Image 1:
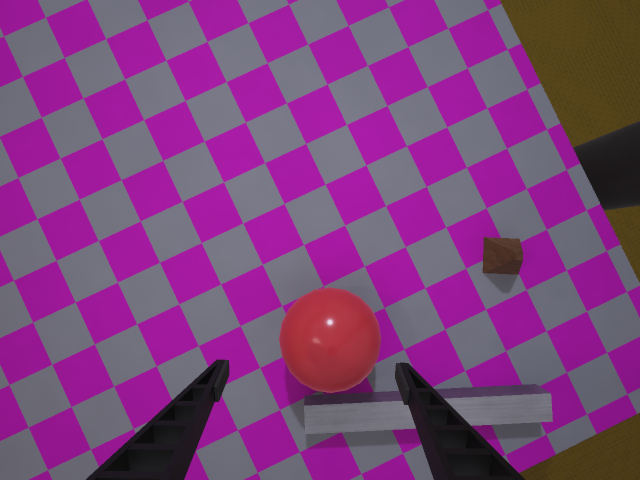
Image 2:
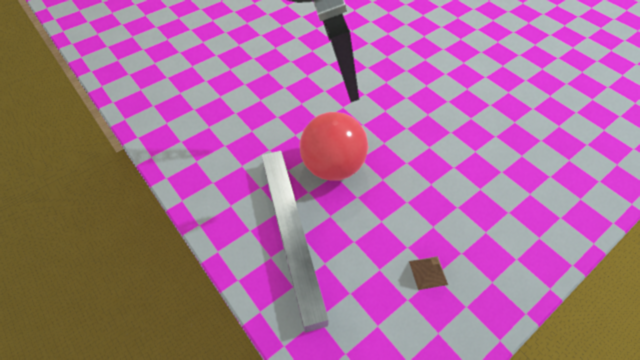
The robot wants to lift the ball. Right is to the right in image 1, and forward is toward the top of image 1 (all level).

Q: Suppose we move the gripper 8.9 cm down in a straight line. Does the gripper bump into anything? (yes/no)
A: yes
